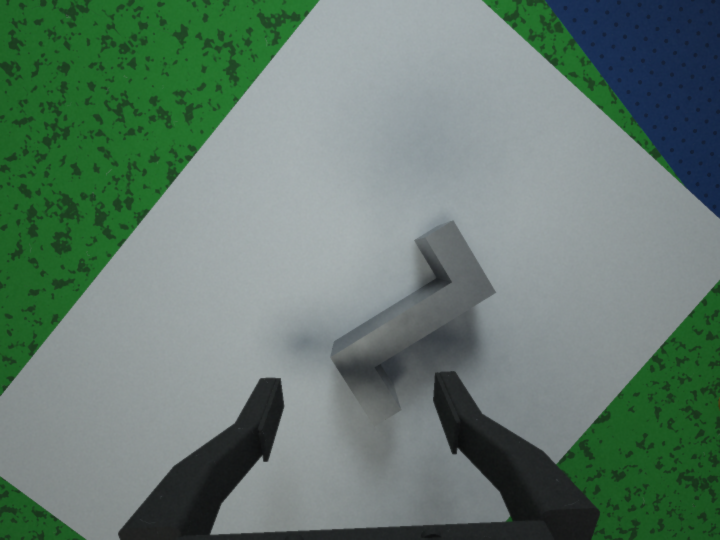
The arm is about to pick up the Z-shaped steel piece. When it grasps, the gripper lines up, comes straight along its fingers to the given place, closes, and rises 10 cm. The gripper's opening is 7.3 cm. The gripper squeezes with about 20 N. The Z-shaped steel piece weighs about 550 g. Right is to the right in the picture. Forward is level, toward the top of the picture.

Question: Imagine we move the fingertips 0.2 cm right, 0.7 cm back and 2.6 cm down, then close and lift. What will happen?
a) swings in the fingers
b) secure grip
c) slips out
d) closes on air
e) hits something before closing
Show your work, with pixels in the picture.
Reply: Open fingertips: (298, 382) and (424, 377)
Their height above the table: 1.5 cm
Way in: clear.
The fingers overlap it by 1.6 cm from their tips.
Width at the pads: 2.7 cm
Once gripped, the pads press on it head-on.
Weight: about 550 g
Center of mass: (408, 319)
The pads can hold that.
Answer: b
